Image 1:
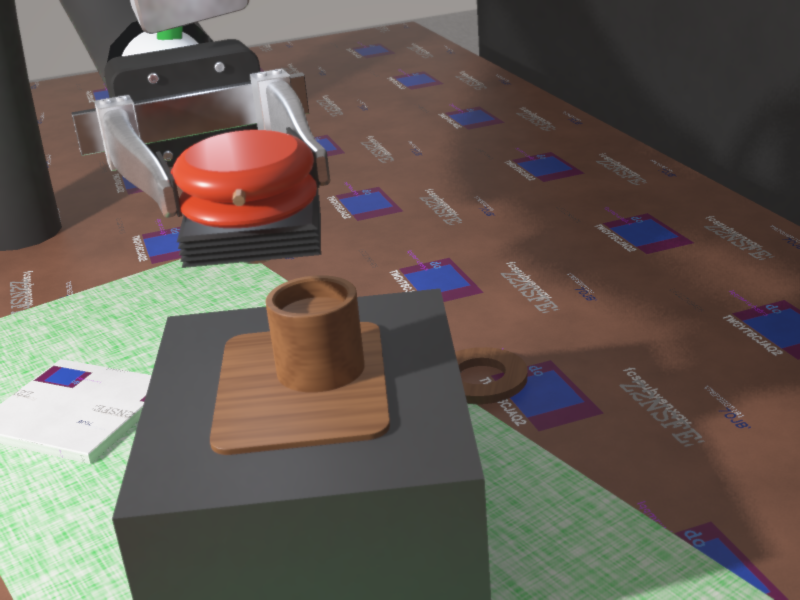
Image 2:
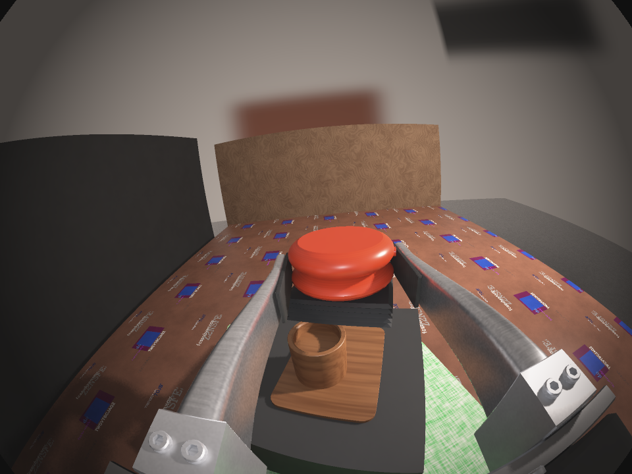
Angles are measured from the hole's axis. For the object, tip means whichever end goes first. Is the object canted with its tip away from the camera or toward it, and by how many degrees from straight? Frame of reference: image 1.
Tip away from the camera, 2°
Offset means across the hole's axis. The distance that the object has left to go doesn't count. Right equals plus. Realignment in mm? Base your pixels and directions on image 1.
20.6 mm
